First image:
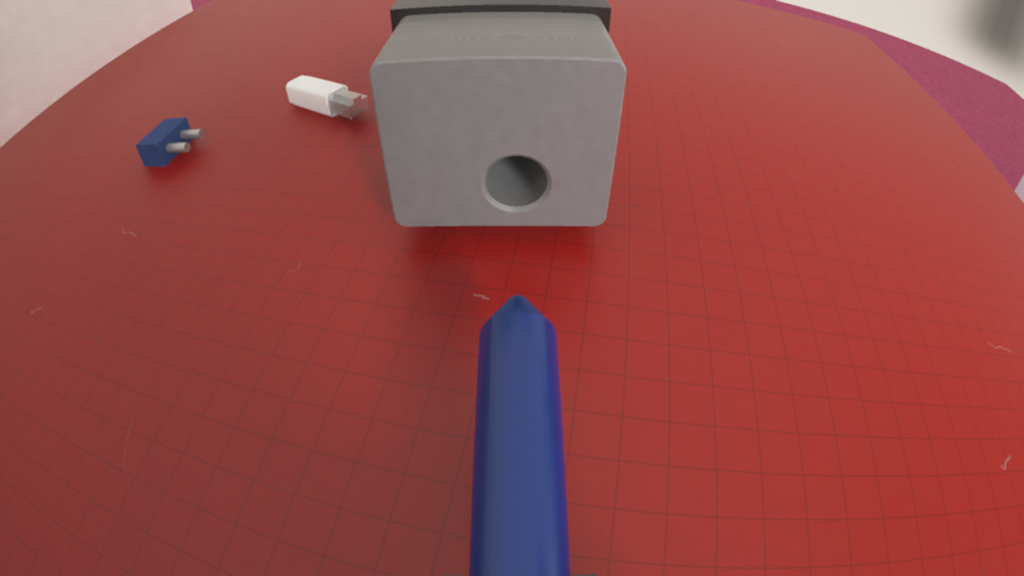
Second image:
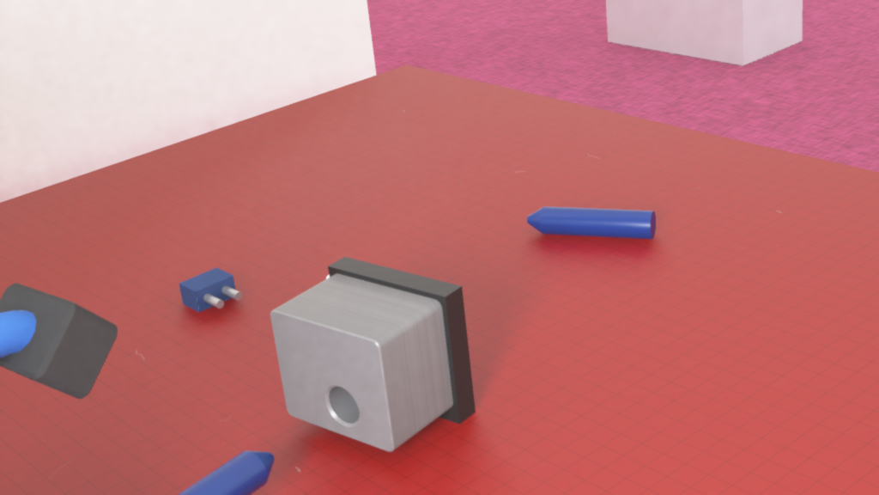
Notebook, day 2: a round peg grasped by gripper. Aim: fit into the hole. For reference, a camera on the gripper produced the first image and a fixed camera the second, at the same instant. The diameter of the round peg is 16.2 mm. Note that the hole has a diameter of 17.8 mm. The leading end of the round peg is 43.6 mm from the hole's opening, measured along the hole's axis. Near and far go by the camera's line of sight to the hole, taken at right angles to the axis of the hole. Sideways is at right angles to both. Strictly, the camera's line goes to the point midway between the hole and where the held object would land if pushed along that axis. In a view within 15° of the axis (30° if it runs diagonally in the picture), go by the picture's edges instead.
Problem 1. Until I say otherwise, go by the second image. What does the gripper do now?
It's lined up and straight, so push it straight in.
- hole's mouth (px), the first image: [516, 184]
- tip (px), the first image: [517, 302]
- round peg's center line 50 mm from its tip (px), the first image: [519, 526]
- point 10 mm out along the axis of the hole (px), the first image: [516, 206]
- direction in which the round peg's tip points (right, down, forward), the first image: [0.00, -0.73, 0.68]
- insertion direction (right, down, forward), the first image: [0.00, -0.73, 0.68]
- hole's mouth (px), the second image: [342, 406]
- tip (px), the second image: [270, 456]
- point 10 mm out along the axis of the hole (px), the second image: [326, 417]
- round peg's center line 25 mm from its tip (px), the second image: [225, 487]
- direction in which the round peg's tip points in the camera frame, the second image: [0.62, -0.37, 0.69]
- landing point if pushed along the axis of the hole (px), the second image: [342, 407]
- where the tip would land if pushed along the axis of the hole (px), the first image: [516, 186]
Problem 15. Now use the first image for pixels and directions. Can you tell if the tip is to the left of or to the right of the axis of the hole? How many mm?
0.0 mm
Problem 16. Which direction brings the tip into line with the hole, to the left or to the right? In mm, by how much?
0.0 mm
